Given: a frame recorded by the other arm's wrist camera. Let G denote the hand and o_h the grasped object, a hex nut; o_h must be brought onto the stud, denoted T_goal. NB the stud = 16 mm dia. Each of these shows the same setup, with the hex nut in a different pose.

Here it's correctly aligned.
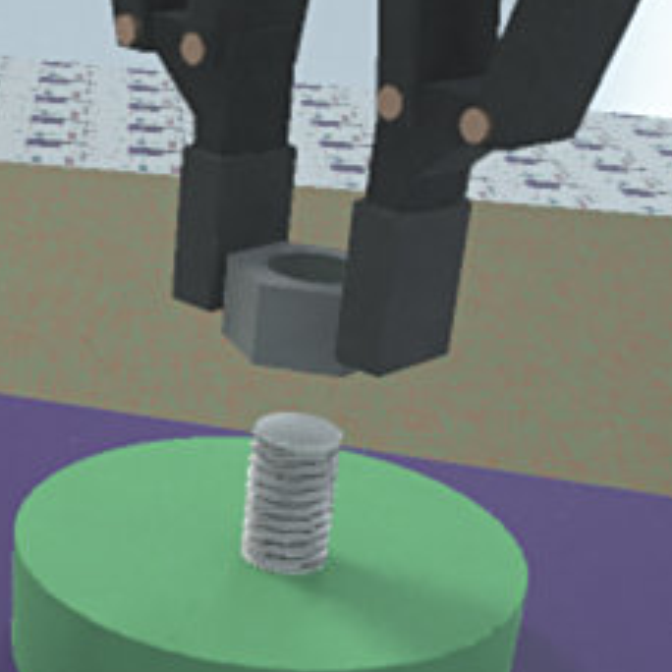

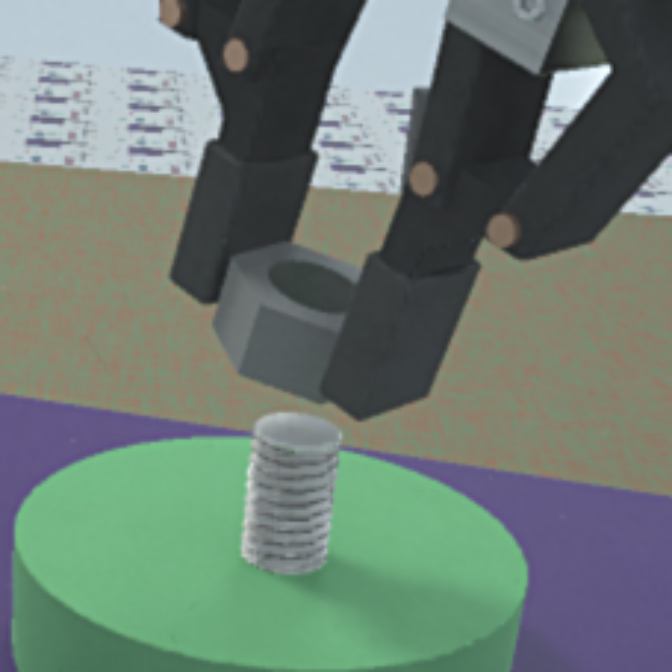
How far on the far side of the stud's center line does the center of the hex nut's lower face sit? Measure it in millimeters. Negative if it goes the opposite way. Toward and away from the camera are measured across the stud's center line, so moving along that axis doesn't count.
2
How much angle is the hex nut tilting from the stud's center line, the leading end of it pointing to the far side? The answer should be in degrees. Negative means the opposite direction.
9.3

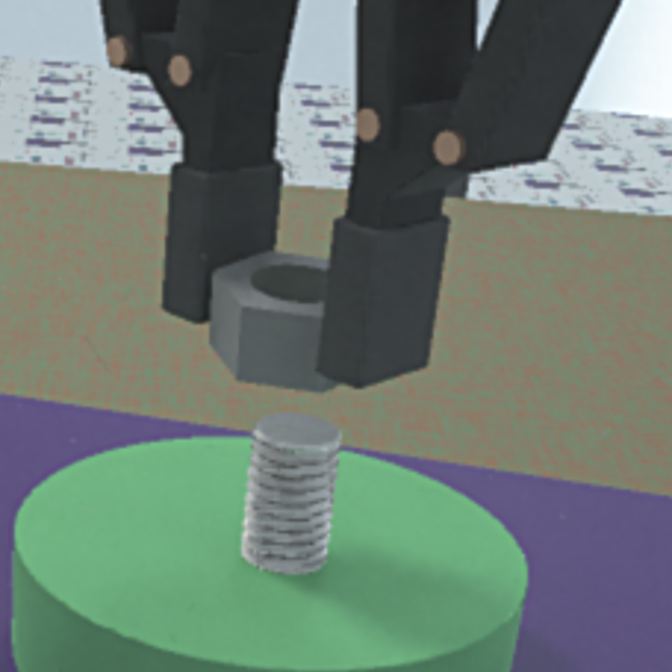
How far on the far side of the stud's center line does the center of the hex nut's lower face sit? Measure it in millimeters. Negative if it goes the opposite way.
7
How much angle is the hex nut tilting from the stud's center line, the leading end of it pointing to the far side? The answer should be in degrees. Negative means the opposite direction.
5.0
